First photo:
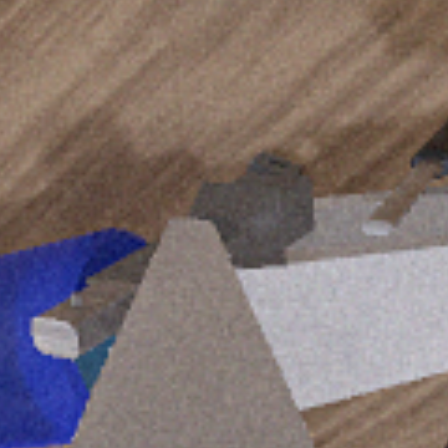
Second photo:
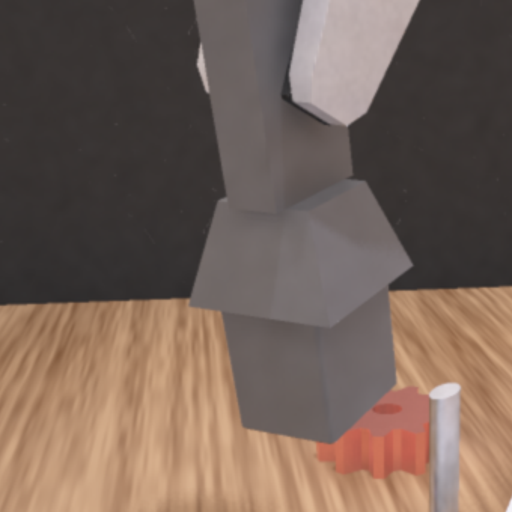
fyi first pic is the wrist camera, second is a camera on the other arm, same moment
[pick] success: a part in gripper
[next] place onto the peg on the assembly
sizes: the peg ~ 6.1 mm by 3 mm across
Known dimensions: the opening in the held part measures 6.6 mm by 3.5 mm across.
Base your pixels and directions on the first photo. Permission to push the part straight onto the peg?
No. Tilt the part's back end 9° right, pivoting on its leading end. Shift the part 17.7 mm right and 3.6 mm down in the image. Then guide it straight on.
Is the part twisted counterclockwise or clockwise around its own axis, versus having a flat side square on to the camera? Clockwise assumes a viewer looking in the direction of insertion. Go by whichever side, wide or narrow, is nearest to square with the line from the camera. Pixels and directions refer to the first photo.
clockwise
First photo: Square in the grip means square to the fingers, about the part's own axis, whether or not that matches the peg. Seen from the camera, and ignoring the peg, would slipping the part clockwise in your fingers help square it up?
Yes
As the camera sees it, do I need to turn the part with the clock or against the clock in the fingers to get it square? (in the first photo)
with
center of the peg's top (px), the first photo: (377, 227)
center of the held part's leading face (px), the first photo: (281, 200)
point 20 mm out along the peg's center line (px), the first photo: (343, 266)
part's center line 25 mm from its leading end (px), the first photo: (208, 244)
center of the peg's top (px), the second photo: (445, 390)
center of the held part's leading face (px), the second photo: (323, 405)
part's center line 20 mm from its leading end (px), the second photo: (298, 220)
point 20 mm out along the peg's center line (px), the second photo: (446, 226)
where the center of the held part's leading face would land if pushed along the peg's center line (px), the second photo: (324, 434)
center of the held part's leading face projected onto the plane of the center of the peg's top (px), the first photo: (288, 195)
